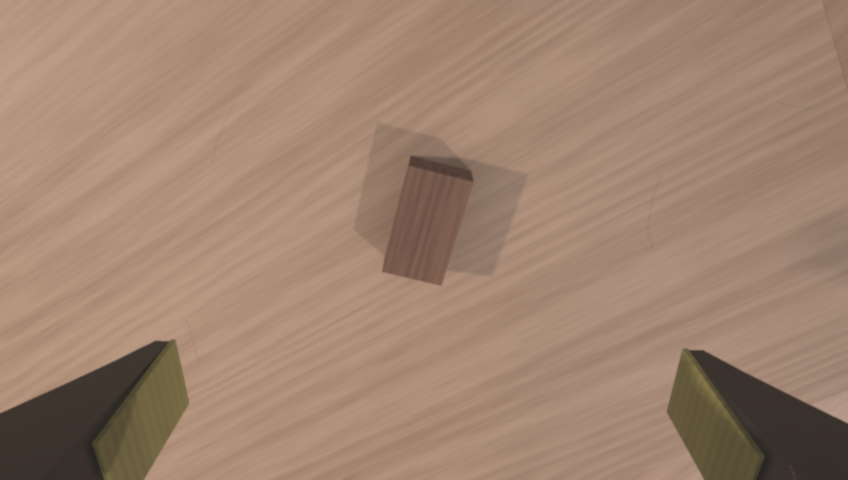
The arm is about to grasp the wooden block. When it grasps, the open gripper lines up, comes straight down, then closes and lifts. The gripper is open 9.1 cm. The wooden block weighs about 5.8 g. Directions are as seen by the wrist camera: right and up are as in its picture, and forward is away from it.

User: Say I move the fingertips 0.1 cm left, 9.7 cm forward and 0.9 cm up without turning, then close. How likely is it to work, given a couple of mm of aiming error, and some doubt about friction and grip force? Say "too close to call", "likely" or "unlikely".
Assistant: too close to call

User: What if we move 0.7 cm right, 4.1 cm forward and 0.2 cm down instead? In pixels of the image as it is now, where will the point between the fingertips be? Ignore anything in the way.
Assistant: [453, 343]

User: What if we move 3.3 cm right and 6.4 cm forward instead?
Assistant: [535, 323]

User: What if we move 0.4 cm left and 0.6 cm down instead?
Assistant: [407, 406]

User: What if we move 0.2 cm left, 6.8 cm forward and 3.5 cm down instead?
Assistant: [419, 432]

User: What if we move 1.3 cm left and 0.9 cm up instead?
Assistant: [359, 325]

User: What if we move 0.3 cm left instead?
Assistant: [411, 376]
